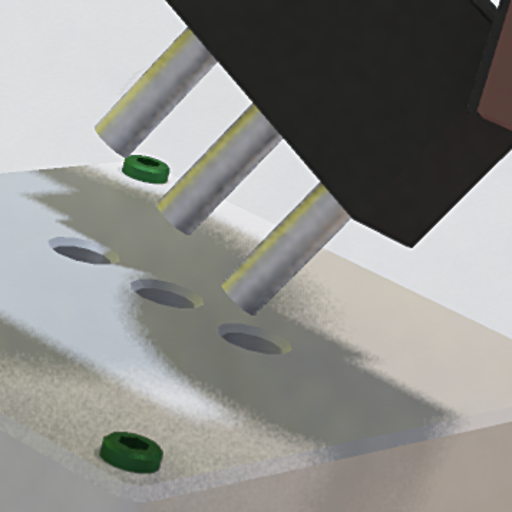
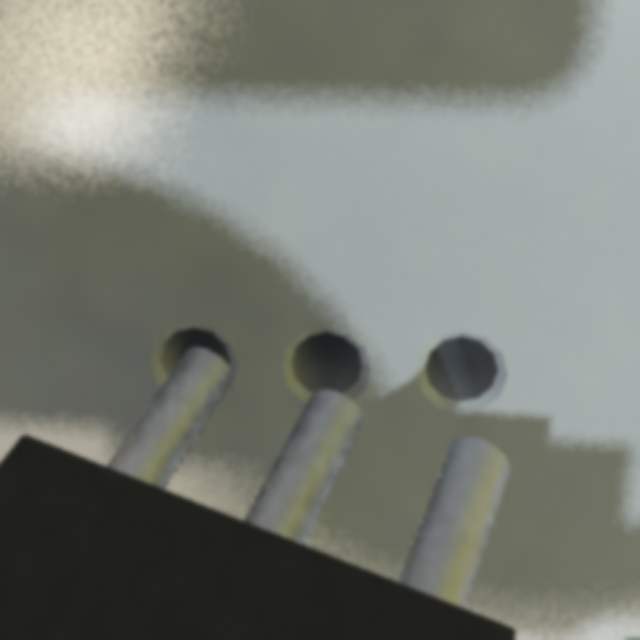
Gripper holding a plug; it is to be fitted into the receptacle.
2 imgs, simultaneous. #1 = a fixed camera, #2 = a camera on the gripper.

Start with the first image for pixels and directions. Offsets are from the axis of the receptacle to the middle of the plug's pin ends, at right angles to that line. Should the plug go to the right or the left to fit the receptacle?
It should go to the right.
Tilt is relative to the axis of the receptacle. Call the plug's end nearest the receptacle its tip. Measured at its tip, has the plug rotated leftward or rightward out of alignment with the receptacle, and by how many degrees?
Leftward, 29°
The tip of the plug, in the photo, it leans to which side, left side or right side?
left
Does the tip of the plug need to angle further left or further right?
Further right
